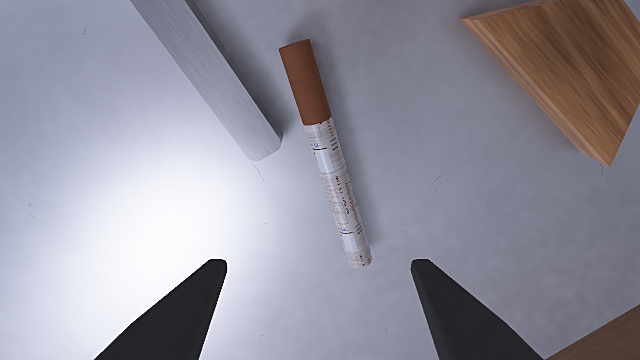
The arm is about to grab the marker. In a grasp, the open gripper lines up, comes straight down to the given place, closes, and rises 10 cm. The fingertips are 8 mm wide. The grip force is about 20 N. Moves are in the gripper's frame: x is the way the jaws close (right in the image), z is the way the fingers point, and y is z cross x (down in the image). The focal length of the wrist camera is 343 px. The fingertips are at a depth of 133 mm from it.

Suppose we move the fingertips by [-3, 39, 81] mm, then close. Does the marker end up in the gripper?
Yes.

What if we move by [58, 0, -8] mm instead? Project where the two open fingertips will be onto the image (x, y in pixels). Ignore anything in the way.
[380, 279] and [574, 279]

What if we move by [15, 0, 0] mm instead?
[265, 265] and [449, 265]

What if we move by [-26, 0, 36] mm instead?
[191, 215] and [338, 216]

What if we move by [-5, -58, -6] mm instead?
[183, 125] and [422, 125]

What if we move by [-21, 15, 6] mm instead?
[185, 283] and [354, 283]

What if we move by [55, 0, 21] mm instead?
[363, 234] and [523, 234]

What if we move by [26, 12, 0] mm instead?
[295, 289] and [471, 289]
